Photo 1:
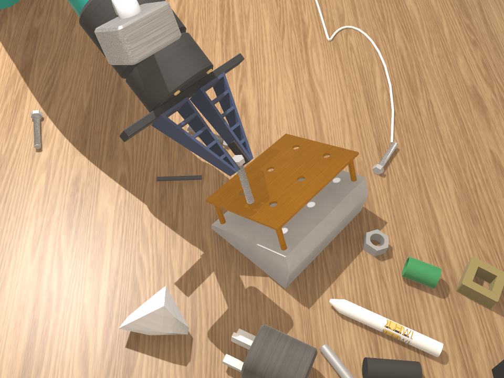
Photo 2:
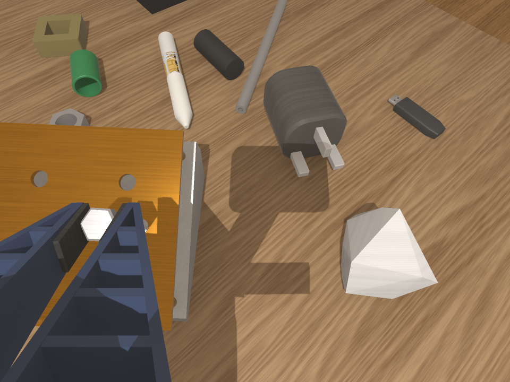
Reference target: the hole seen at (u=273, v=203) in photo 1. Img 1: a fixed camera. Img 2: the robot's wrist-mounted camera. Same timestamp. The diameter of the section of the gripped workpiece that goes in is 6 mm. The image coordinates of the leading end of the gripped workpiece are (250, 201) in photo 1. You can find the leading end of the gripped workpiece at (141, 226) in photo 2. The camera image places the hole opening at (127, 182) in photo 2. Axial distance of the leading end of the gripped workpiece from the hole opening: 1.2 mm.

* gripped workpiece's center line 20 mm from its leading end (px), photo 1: (244, 182)
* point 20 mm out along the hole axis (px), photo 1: (267, 183)
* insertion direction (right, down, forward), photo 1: [0.24, 0.79, 0.57]
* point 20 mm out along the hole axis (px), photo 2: (108, 174)
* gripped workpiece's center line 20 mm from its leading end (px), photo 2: (124, 225)
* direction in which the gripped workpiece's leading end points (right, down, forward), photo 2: [-0.03, 0.11, 0.99]
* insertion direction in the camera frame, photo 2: [-0.03, 0.11, 0.99]
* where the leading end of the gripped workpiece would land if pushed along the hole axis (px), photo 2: (141, 226)
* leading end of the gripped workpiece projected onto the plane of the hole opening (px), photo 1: (251, 203)

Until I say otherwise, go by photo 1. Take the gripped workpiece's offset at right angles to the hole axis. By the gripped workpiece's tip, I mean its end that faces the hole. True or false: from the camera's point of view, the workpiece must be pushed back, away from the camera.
False

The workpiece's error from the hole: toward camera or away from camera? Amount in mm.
Away from camera, 9.3 mm.

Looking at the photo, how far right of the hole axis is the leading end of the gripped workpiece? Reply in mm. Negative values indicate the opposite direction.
-16.5

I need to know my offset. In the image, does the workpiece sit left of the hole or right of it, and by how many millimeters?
Left of it, 16.5 mm

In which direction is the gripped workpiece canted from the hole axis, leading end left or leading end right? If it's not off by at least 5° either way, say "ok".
ok

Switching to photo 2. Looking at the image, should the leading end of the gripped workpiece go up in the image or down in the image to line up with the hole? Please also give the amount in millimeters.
15.9 mm up
